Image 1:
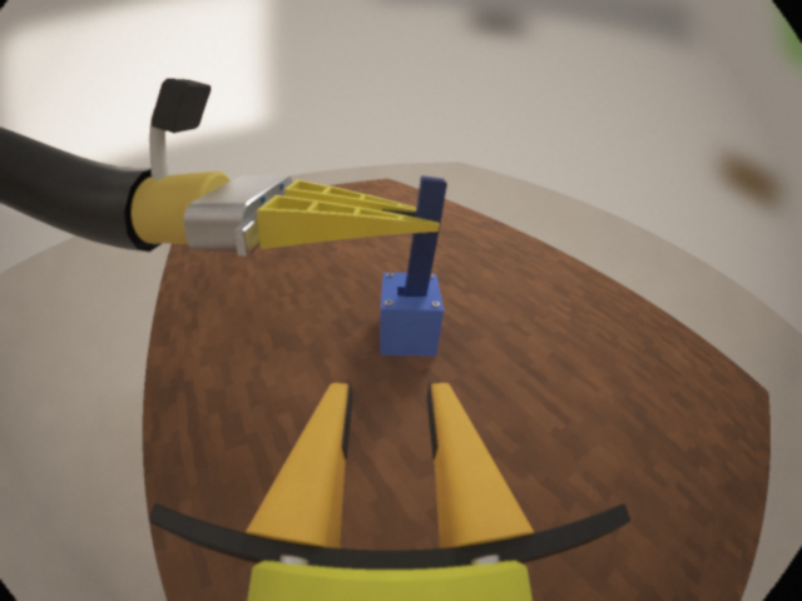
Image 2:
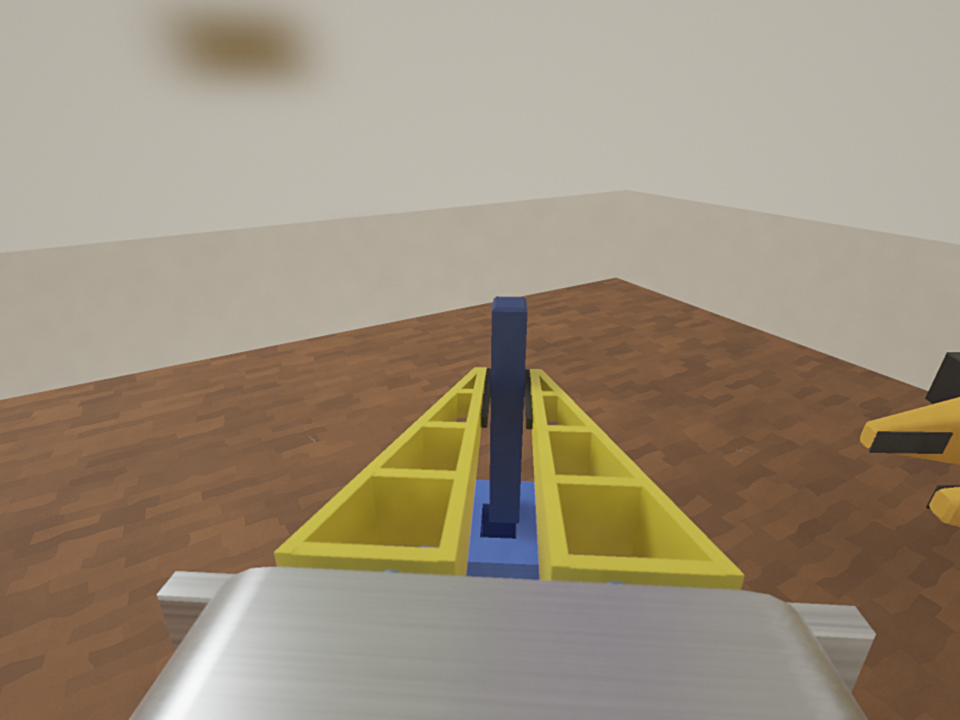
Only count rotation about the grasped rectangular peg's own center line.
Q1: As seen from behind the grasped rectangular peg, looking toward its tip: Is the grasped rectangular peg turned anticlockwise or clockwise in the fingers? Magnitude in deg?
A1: 0°
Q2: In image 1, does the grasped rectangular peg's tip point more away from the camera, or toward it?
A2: away
